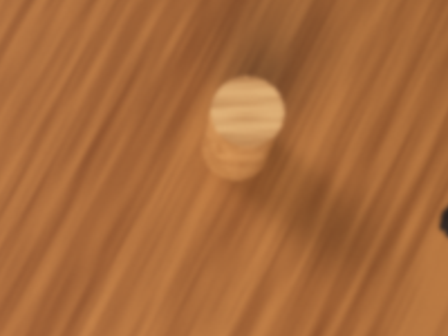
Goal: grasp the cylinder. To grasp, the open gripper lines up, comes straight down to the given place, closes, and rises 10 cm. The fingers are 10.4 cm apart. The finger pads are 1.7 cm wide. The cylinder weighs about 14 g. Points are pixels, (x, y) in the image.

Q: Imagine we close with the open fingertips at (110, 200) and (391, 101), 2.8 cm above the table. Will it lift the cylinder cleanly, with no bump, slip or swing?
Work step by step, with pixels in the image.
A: Way in: clear.
The fingers overlap it by 2.0 cm from their tips.
Width at the pads: 2.4 cm
Once gripped, the pads press on it head-on.
Weight: about 14 g
Center of mass: (241, 130), 0.7 cm horizontally from the middle of where it's gripped
The pads can hold that.
Answer: Yes.
